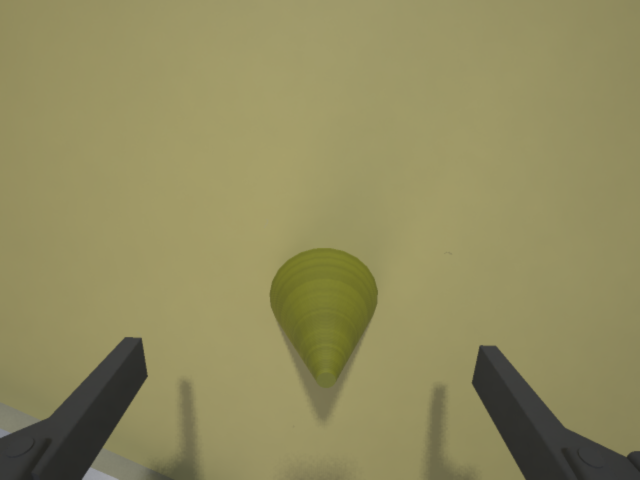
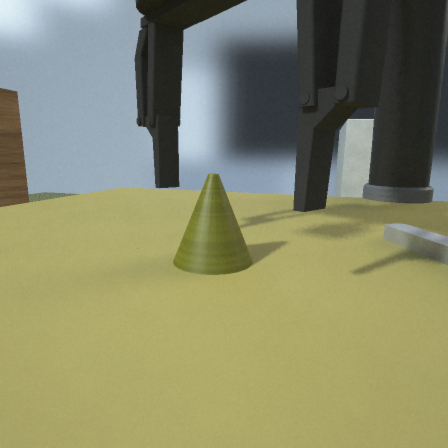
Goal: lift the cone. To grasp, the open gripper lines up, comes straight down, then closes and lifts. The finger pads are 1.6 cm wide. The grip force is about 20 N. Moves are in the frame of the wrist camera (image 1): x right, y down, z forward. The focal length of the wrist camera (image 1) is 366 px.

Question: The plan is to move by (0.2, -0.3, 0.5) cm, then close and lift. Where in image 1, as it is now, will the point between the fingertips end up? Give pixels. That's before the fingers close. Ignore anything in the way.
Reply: (316, 348)

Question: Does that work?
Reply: Yes.

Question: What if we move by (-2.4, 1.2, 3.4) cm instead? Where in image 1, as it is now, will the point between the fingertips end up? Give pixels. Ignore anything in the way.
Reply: (257, 363)

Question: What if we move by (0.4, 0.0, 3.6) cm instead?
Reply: (322, 333)
